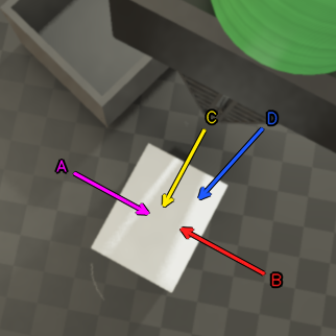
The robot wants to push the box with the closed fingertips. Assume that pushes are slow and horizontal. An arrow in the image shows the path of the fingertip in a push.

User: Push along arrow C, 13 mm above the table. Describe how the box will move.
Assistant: It slides along with almost no turn.
